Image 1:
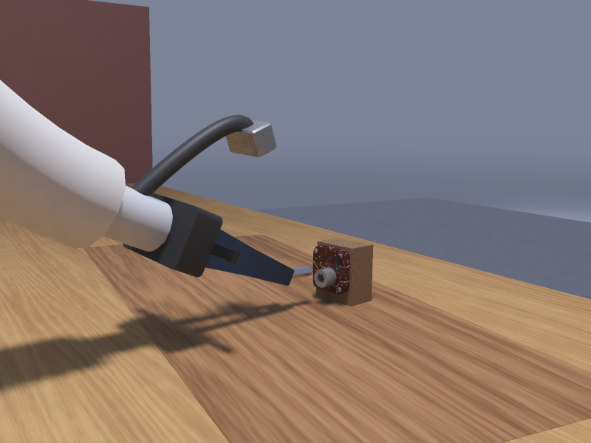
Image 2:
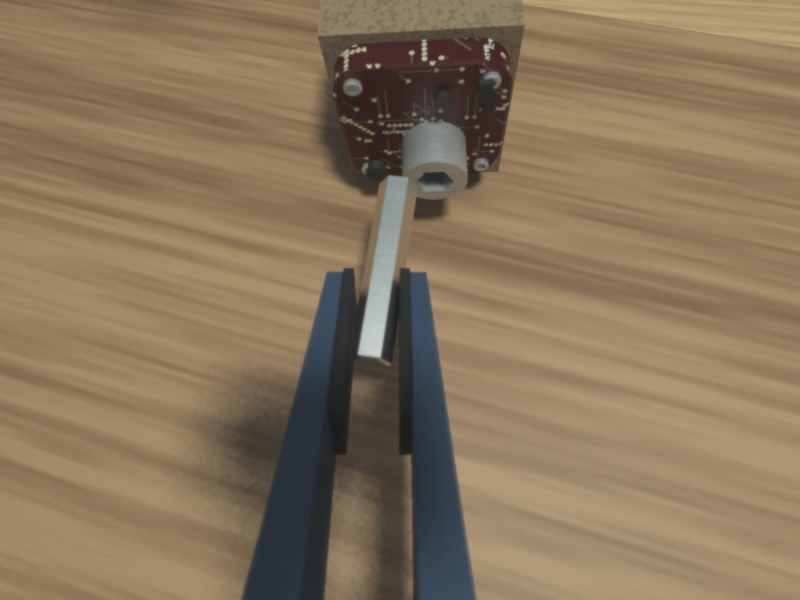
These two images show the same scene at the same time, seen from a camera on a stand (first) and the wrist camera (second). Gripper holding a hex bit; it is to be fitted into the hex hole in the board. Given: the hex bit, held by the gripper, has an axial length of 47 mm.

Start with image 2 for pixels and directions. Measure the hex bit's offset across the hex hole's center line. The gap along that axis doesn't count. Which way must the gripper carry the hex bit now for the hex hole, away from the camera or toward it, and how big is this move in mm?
Away from the camera, 6.8 mm.
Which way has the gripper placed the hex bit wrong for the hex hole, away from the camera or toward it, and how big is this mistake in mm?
Toward the camera, 6.8 mm.
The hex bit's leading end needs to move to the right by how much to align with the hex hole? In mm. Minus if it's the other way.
+9.5
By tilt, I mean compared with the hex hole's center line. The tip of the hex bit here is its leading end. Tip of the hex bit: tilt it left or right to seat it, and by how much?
Left by 8°
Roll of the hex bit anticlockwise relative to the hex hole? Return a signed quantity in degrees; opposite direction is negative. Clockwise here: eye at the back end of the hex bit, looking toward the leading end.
-4
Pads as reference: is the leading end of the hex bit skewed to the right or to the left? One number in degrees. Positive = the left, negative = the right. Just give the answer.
-8
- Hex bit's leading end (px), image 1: [310, 270]
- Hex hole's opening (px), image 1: [320, 278]
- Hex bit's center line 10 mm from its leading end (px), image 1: [301, 271]
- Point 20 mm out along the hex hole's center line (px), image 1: [305, 282]
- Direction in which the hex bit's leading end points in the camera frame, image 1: [0.82, -0.08, 0.57]
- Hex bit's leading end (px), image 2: [398, 184]
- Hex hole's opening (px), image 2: [434, 181]
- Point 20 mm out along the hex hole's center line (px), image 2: [436, 248]
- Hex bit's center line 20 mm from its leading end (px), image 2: [387, 254]
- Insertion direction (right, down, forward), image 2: [0.00, -0.93, 0.36]
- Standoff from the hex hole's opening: 5.0 mm
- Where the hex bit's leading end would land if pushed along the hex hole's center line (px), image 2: [398, 167]
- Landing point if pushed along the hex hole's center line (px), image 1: [314, 269]
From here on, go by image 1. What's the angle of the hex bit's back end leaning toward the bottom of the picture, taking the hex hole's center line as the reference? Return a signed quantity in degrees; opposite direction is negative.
-3
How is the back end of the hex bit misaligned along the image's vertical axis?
Tilted up
